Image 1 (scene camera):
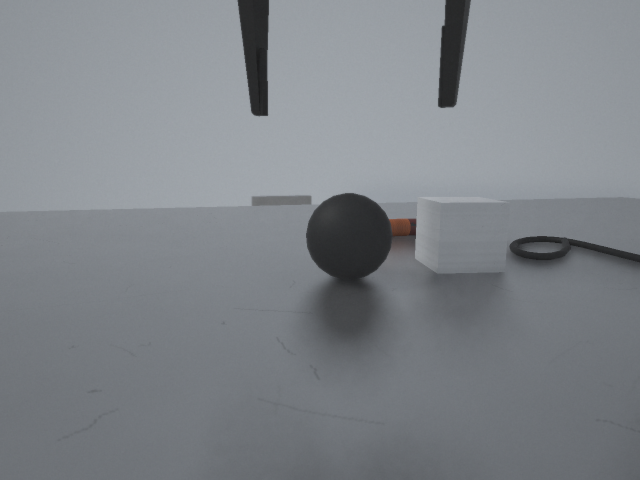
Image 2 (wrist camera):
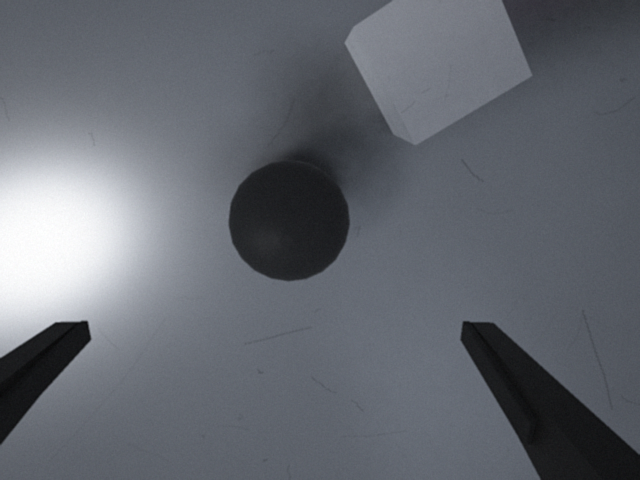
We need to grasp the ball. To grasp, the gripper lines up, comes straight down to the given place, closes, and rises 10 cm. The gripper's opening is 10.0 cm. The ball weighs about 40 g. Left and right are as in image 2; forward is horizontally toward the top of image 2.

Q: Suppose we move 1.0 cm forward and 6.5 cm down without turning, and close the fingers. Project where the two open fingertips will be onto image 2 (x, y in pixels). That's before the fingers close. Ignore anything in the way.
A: (166, 224) and (411, 225)

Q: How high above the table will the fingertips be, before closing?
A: 3.0 cm

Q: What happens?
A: It's held firmly, and lifts cleanly.

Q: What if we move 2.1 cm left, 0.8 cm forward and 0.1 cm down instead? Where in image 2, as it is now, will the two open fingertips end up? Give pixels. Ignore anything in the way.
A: (4, 303) and (383, 304)

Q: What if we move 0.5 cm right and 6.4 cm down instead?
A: (182, 247) and (422, 248)

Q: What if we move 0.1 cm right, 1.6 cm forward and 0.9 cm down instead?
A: (101, 260) and (461, 261)

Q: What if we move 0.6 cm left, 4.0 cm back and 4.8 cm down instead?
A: (154, 351) and (397, 351)
